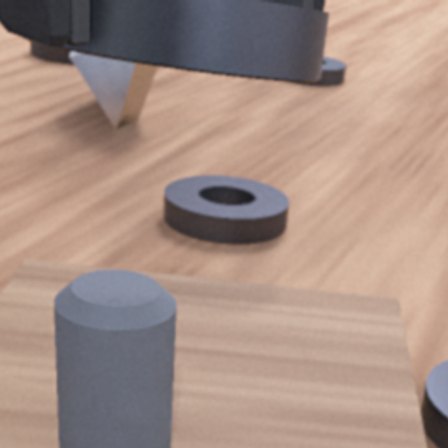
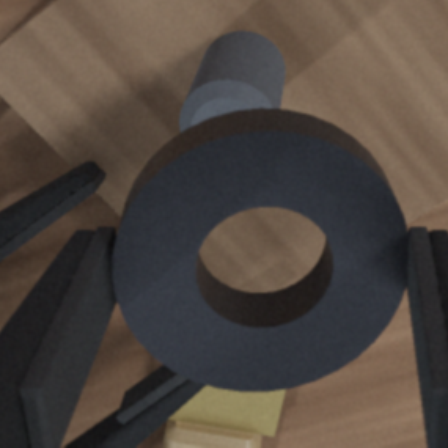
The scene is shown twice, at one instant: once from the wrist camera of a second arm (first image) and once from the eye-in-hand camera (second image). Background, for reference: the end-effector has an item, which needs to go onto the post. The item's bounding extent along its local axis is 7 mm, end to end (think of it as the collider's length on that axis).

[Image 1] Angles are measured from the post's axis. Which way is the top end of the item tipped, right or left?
It's tipped right.
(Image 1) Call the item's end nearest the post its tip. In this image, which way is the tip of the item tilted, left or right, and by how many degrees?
Left, 3 degrees
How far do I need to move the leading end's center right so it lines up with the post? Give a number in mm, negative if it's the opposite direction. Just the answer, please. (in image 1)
-6.0
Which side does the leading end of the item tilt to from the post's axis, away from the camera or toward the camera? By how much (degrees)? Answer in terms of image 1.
toward, 8°
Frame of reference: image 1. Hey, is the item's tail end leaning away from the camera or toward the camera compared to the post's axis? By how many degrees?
away, 8°
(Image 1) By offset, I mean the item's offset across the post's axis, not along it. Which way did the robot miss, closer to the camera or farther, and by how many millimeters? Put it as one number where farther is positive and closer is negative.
+4.2 mm
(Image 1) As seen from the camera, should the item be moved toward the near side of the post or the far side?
near
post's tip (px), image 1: [116, 287]
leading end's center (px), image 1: [174, 58]
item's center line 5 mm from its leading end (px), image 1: [178, 9]
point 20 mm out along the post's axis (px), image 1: [116, 118]
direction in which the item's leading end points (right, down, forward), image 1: [-0.15, 0.91, 0.39]
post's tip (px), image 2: [226, 130]
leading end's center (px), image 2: [262, 237]
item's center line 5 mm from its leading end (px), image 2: [264, 259]
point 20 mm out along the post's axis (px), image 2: [206, 201]
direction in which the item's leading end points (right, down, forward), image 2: [-0.13, -0.32, 0.94]
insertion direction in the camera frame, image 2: [0.00, -0.38, 0.92]
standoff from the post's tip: 25.9 mm
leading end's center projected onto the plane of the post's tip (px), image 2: [276, 138]
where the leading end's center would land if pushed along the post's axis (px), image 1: [166, 275]
